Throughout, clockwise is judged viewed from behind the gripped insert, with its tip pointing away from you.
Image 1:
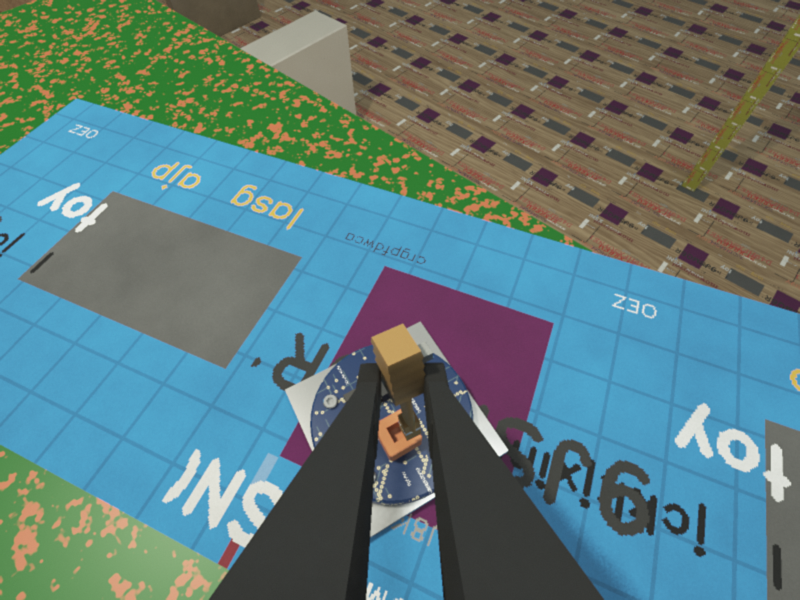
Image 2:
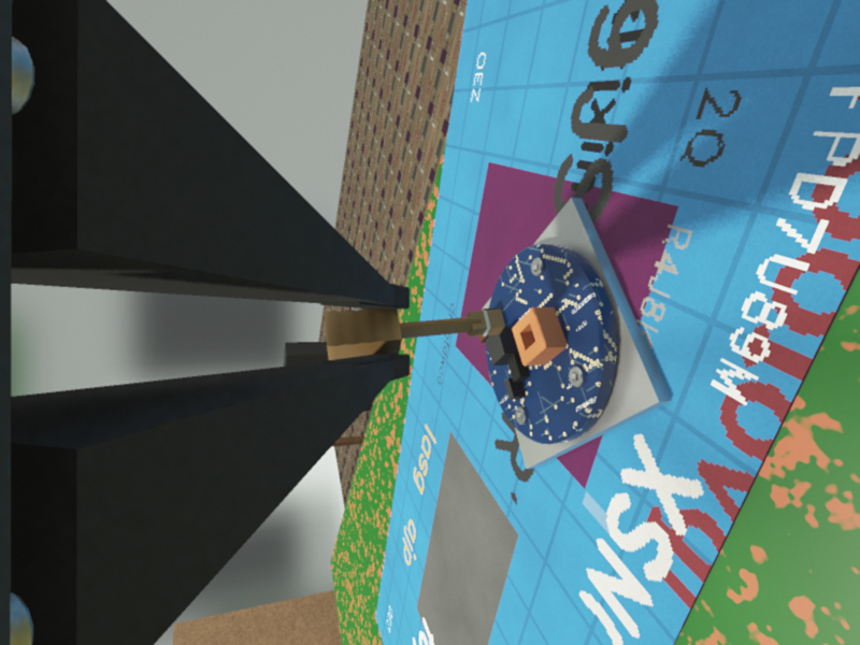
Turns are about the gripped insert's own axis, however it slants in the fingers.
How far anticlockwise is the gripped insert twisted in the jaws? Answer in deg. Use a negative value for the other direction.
+25.3
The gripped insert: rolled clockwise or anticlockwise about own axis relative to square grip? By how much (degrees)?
25.3° anticlockwise
